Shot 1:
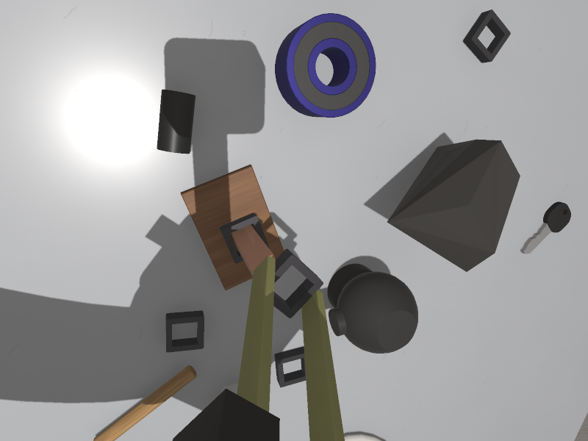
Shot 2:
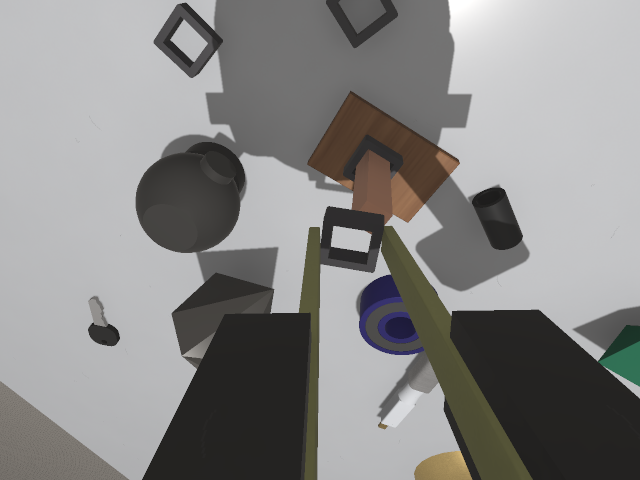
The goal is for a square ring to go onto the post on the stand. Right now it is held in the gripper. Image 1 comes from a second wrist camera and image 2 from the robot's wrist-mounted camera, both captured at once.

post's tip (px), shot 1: (265, 271)
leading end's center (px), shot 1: (285, 279)
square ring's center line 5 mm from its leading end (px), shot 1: (289, 285)
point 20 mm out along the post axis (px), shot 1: (279, 292)
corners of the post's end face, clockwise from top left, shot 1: (249, 265), (273, 254), (282, 276), (258, 287)
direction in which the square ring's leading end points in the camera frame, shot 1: [-0.32, -0.29, 0.90]
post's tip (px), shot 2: (371, 219)
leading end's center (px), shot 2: (351, 234)
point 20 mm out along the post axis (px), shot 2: (370, 253)
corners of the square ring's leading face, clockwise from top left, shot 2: (326, 205), (385, 214), (375, 261), (321, 252)
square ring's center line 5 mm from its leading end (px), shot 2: (350, 242)
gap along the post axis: 6 mm
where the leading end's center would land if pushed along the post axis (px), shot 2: (352, 224)
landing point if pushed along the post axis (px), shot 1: (281, 273)

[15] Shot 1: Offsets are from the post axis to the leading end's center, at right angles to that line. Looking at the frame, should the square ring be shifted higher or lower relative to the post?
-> Higher

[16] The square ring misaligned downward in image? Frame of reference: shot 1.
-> Yes

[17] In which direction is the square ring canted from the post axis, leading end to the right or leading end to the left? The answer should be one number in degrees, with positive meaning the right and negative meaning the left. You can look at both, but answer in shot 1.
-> -1

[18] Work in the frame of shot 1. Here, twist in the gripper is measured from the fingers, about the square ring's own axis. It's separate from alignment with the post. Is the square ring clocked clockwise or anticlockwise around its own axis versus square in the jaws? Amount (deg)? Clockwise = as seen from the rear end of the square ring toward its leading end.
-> 6° clockwise

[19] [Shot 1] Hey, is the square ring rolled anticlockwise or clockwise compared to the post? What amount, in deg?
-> 25° anticlockwise

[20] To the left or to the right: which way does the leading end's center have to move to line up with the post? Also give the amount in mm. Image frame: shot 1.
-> 6 mm left

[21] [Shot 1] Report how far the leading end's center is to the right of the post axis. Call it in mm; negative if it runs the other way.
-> 6

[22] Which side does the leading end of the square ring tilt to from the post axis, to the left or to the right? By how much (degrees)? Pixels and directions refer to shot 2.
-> 2° right

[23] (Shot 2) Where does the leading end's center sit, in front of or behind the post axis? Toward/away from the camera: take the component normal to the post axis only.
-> behind

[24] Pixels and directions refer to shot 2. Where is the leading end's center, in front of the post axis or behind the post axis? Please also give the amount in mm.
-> 3 mm behind
